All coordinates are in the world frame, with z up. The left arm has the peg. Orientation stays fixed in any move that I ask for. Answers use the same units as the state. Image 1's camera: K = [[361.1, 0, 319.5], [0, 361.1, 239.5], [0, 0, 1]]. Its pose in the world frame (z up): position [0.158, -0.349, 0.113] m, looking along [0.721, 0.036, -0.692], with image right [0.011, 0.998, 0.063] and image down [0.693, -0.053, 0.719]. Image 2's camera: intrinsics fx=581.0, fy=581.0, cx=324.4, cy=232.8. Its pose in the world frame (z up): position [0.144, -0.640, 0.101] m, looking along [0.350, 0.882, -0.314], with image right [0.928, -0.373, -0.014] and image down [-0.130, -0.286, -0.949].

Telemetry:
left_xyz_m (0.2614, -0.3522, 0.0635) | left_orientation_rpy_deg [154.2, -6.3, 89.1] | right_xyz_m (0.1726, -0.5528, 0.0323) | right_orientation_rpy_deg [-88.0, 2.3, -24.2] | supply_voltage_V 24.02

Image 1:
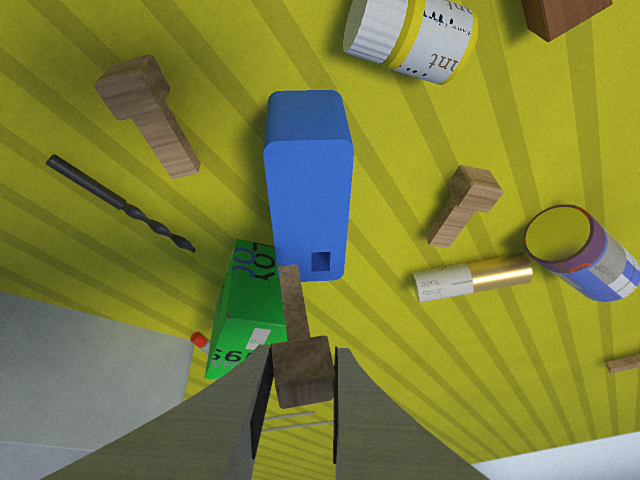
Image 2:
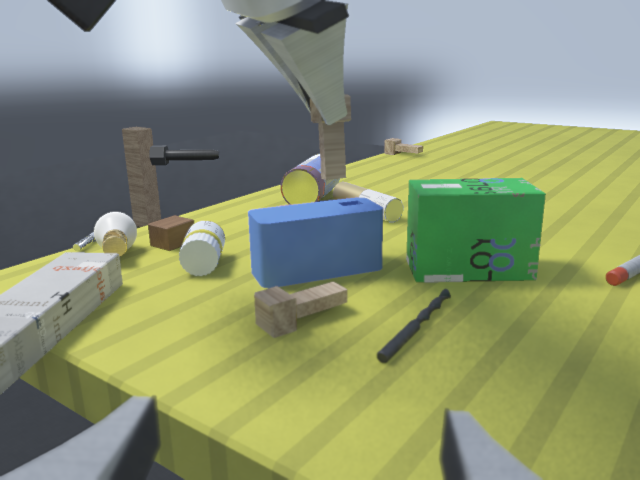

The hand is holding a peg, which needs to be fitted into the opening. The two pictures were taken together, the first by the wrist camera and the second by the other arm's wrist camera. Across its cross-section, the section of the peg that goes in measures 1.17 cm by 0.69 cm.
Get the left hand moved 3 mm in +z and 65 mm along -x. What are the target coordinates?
(0.1964, -0.3522, 0.0665)
